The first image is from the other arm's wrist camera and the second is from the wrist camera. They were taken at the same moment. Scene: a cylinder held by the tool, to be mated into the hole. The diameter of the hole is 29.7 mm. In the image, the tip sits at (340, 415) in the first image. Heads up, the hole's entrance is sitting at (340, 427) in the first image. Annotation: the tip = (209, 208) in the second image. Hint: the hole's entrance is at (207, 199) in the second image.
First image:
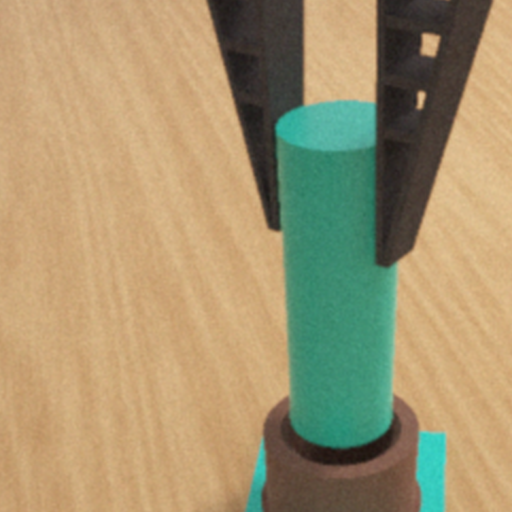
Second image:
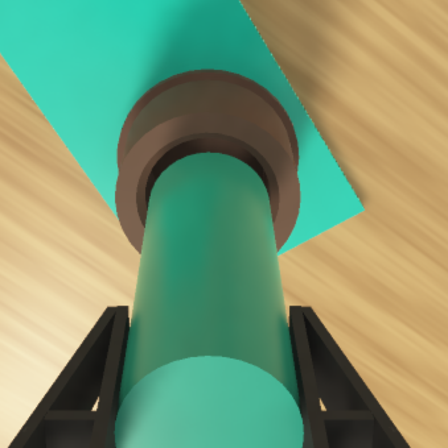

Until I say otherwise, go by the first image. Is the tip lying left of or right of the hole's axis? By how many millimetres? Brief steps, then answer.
Tip at (340, 415), hole at (340, 427)
Gap along the axis ≈ 3.6 mm
Pushed straight in, it lands at (340, 425)
Its miss has a component of 0.1 px right
Scale that way ≈ 3.6 px/mm
Offset = 0.1 / 3.6 = 0.0 mm
So: 0.0 mm
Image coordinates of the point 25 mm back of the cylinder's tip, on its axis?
(340, 336)
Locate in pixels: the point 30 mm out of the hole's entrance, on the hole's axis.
(340, 333)
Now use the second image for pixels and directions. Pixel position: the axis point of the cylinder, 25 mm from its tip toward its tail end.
(209, 260)
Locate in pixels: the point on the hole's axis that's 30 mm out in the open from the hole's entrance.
(207, 262)
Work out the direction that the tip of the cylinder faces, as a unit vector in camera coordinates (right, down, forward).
[0.00, -0.34, 0.94]
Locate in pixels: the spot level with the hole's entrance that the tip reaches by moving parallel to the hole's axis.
(209, 201)
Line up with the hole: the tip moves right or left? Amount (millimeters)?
0.3 mm left
